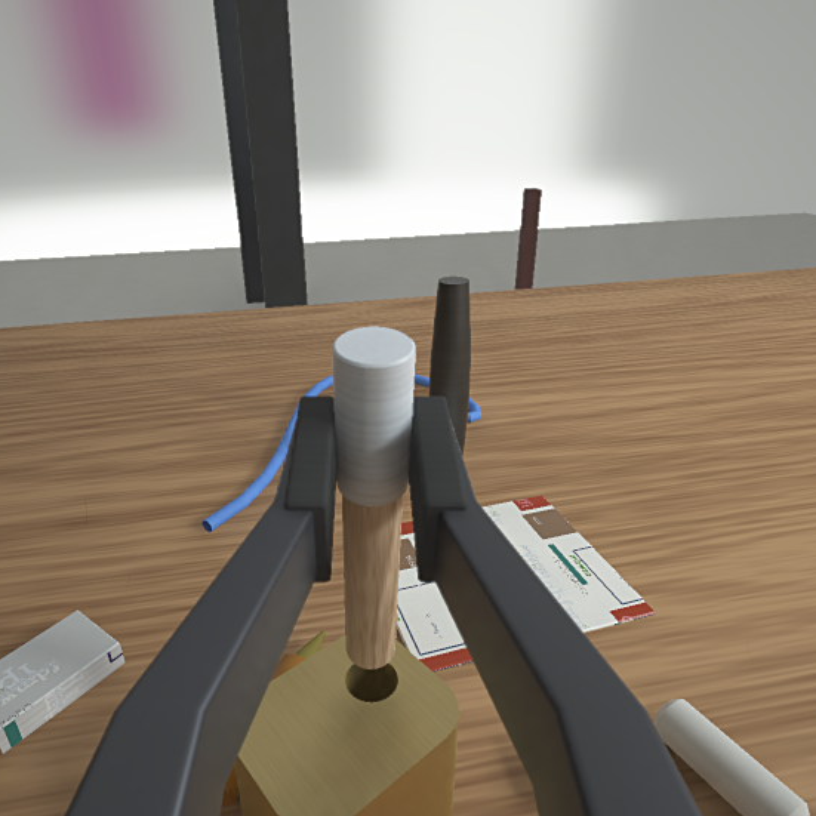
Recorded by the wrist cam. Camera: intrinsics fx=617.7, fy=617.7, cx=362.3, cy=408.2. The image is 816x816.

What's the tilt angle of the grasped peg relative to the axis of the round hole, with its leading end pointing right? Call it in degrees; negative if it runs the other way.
-1
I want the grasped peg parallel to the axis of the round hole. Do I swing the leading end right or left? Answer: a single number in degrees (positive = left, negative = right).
-1
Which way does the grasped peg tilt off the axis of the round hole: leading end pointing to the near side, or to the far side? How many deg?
far side, 8°
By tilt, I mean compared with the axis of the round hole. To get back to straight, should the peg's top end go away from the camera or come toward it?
Away
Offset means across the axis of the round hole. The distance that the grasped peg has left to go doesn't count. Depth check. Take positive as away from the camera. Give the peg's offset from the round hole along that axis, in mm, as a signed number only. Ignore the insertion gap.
-0.9
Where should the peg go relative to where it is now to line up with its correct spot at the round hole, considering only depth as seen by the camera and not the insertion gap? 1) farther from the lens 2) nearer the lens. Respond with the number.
1
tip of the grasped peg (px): [370, 646]
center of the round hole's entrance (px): [371, 679]
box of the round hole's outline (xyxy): [345, 657, 398, 702]
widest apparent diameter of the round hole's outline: 53 px
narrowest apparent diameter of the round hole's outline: 44 px
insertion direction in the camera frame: [0.02, 0.90, 0.44]
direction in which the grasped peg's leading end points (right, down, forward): [0.00, 0.82, 0.57]
